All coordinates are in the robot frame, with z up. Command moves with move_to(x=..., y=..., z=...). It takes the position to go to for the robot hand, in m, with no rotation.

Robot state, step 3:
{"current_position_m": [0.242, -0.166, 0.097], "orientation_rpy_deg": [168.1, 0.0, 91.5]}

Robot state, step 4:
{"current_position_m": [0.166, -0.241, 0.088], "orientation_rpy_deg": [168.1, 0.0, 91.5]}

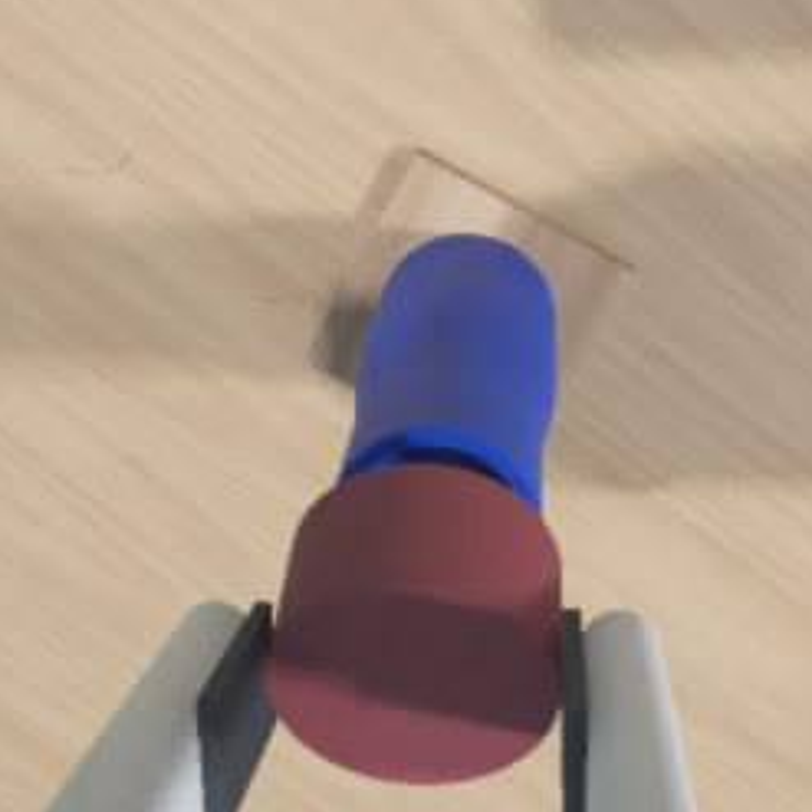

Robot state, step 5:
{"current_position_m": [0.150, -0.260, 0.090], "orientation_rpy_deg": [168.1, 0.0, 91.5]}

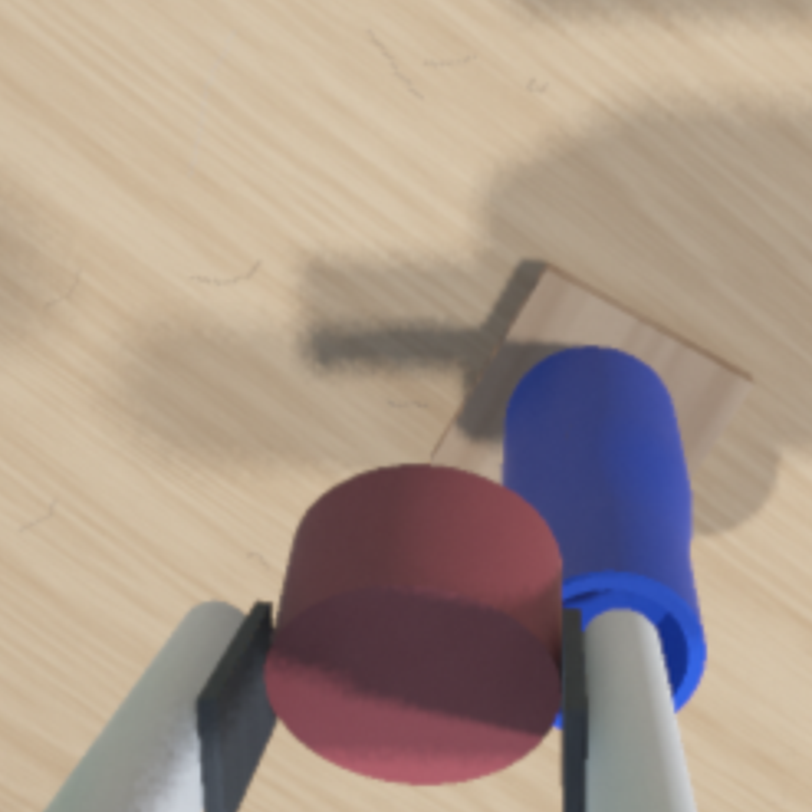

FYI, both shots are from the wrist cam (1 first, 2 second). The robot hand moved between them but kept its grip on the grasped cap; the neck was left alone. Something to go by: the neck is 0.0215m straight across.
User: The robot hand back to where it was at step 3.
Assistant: move_to(x=0.242, y=-0.166, z=0.097)
